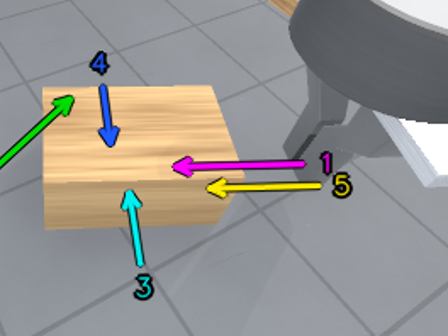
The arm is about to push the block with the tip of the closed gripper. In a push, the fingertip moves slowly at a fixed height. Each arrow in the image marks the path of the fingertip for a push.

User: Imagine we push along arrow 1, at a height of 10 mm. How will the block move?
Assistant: It slides along with almost no turn.
